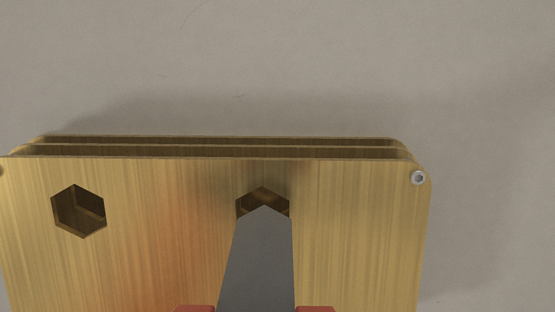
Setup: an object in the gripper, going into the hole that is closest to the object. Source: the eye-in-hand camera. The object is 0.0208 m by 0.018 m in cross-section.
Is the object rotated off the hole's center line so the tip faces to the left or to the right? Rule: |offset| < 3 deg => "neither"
neither
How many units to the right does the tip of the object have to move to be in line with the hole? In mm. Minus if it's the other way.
-2
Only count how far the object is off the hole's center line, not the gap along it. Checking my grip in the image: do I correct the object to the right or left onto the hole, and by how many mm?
Left, 2 mm
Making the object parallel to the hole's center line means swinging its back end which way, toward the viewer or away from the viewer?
Away
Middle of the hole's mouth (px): (262,214)
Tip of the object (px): (264,233)
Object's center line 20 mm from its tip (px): (261,265)
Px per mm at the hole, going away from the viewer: 2.5
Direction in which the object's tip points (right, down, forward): [0.01, -0.30, 0.95]
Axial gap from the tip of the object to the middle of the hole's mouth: 13 mm
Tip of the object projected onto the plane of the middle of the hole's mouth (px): (266,215)
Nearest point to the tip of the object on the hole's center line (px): (259,232)
